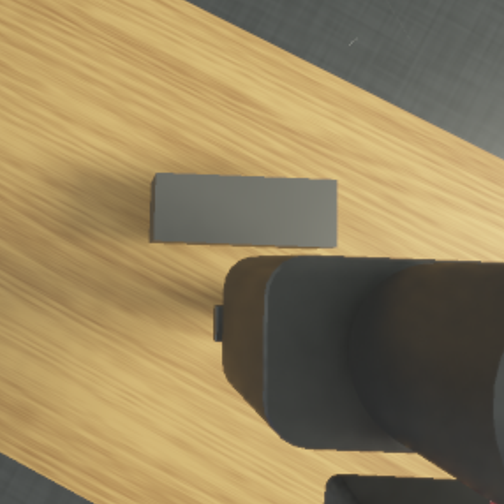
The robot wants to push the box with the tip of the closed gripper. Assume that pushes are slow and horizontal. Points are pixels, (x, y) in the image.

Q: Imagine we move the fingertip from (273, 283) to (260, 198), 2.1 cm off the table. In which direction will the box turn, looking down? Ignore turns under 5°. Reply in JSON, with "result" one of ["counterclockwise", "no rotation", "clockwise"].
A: {"result": "counterclockwise"}
